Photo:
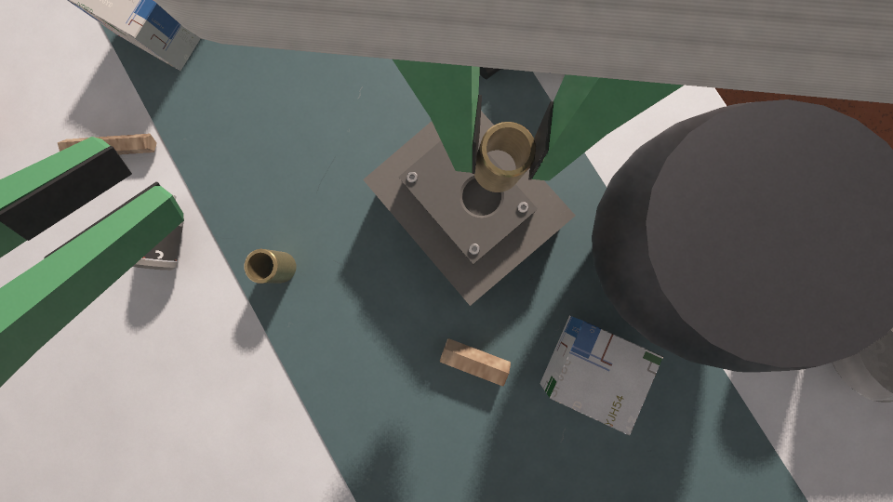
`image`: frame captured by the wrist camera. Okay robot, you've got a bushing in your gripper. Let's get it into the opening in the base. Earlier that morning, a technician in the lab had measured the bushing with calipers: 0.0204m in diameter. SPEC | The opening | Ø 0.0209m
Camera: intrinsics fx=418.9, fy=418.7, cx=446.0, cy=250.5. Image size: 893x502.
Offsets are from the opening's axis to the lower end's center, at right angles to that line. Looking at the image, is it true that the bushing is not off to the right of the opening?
No
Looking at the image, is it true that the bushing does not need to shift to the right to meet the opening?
Yes
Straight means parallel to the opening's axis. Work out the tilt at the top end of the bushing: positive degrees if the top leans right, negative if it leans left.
+5°
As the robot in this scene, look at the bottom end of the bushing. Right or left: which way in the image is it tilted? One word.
left
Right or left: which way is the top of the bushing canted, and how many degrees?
Right, 5 degrees
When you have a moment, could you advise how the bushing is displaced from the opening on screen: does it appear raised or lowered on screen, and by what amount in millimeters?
Raised, 2.5 mm
